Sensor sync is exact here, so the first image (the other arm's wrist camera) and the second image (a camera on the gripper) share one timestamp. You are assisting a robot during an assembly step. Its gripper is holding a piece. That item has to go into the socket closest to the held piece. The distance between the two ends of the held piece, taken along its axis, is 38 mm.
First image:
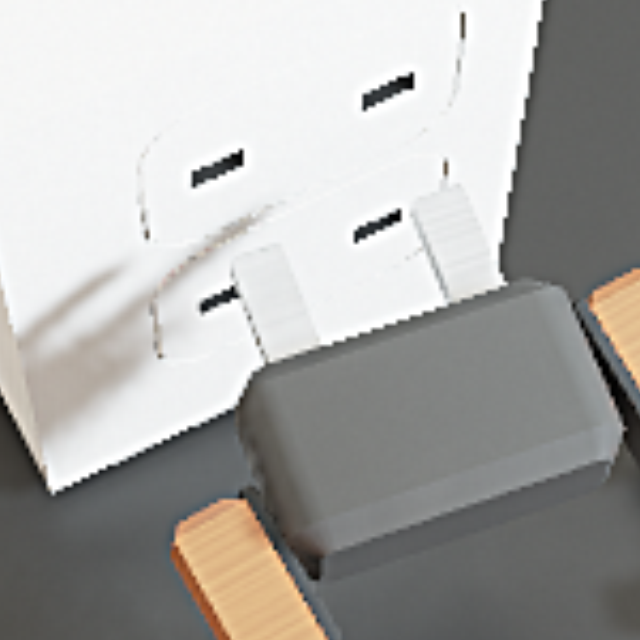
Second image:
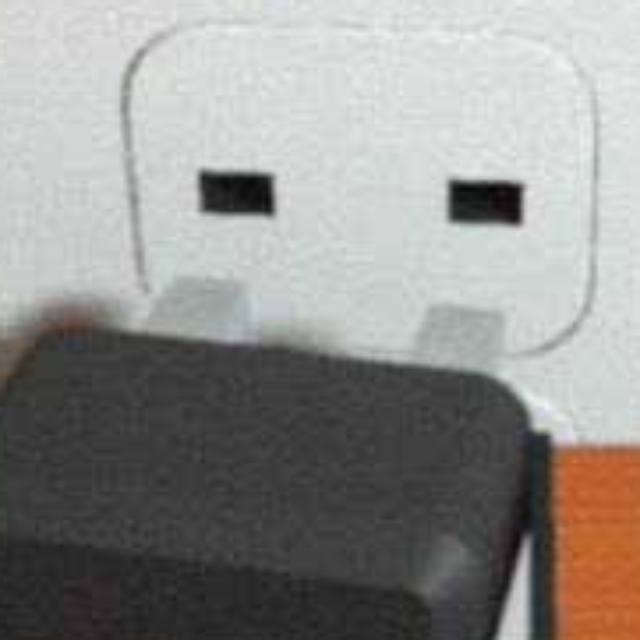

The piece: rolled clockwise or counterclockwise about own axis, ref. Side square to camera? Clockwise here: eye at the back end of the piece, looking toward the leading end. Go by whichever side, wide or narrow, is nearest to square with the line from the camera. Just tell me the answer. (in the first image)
Clockwise
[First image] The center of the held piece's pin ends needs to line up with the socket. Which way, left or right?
Right
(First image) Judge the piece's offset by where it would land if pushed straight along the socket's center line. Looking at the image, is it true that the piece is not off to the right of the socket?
Yes
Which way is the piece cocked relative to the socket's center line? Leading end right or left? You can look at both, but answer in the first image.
Right
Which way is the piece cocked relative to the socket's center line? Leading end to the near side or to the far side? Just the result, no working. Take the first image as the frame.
Far side
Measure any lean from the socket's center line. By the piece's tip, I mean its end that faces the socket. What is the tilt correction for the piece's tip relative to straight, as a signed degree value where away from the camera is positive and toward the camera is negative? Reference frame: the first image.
-1.9°
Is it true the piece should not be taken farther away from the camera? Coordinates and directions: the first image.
Yes
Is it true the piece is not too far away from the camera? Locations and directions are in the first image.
No
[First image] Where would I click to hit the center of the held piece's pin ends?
(345, 226)
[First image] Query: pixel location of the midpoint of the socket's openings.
(302, 130)
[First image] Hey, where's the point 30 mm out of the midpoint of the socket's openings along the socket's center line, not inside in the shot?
(426, 346)
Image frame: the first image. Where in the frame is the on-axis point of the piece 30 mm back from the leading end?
(438, 457)
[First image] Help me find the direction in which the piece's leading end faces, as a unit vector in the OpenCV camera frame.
[-0.34, -0.87, 0.34]
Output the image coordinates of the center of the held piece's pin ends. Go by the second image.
(340, 309)
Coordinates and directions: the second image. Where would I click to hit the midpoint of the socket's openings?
(360, 198)
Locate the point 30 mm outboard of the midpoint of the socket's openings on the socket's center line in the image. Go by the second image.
(305, 402)
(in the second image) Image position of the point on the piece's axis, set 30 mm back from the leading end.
(224, 543)
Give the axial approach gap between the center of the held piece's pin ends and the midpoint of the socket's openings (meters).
0.011 m
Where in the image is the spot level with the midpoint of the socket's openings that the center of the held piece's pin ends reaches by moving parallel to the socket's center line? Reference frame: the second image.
(359, 239)
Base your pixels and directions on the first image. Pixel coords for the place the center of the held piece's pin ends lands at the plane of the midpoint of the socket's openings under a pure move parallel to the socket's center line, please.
(300, 147)
